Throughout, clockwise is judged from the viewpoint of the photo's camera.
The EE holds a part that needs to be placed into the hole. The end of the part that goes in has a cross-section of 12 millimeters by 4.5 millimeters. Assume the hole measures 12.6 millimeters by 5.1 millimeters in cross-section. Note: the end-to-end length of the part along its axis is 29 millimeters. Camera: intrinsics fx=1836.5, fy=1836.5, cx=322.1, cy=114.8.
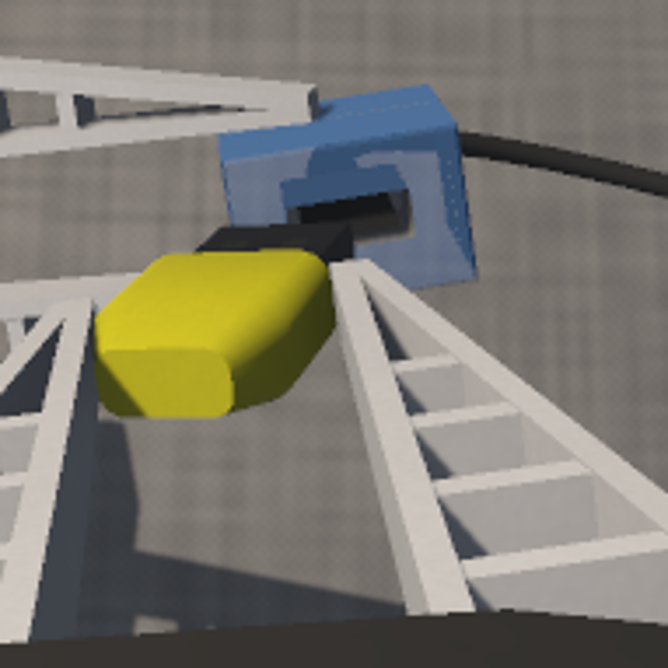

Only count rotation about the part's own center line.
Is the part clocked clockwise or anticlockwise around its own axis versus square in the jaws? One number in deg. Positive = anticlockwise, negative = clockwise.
0
